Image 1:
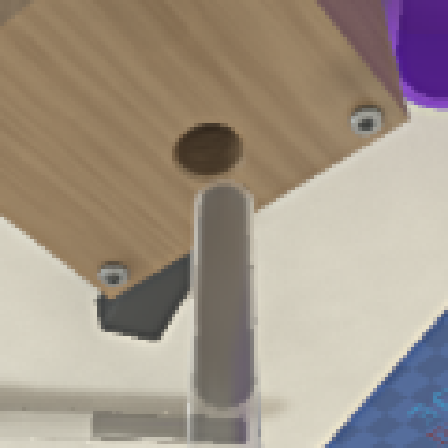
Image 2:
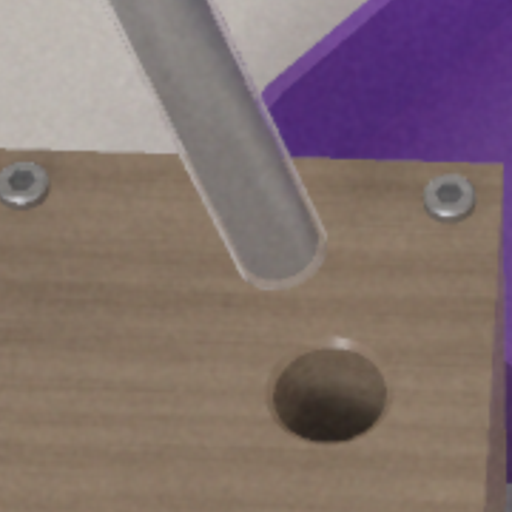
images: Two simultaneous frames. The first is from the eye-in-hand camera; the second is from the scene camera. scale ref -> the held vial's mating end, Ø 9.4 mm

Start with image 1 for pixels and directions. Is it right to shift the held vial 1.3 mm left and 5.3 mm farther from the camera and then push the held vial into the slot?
Not yet. Swing the held vial's rear end 3° right and 17° farther from the camera, pivoting on its leading end. Then make that move, and slide it straight in.
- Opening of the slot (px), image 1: (210, 153)
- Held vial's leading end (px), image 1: (224, 203)
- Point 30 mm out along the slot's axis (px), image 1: (225, 285)
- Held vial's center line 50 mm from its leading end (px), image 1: (224, 390)
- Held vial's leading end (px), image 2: (285, 258)
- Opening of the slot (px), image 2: (329, 390)
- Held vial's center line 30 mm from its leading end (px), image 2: (180, 44)
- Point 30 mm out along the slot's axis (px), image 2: (313, 214)
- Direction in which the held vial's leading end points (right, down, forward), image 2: [0.26, 0.69, 0.68]
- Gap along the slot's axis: 17.4 mm
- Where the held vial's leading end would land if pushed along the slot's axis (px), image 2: (296, 357)
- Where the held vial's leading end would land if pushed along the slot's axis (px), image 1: (215, 128)

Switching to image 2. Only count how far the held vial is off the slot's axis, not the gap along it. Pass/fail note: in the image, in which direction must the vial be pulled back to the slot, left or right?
Right

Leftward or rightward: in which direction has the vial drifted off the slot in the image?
Leftward
